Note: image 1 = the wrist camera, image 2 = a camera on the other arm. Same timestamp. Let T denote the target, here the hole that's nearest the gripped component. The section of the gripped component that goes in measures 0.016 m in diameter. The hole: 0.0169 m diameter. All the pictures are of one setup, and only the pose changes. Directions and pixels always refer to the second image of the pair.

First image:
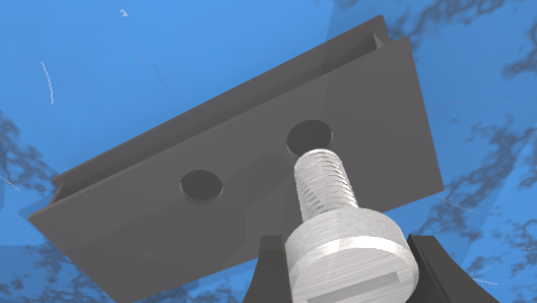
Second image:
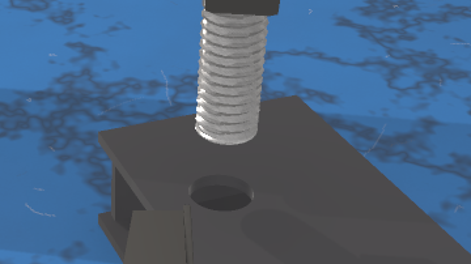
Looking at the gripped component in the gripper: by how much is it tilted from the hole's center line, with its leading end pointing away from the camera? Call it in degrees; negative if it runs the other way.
0
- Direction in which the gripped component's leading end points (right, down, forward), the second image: [-0.02, 0.84, 0.54]
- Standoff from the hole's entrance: 18.9 mm

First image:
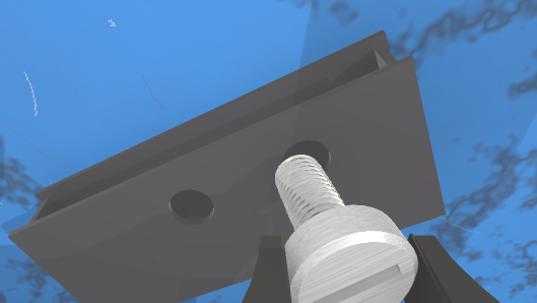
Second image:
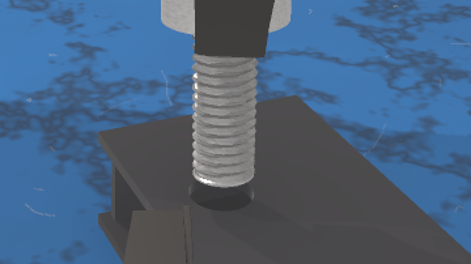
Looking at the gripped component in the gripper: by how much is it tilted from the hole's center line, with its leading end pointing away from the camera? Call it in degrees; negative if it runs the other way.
-8
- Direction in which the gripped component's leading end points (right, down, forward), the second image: [0.02, 0.91, 0.41]
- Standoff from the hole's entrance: 7.9 mm
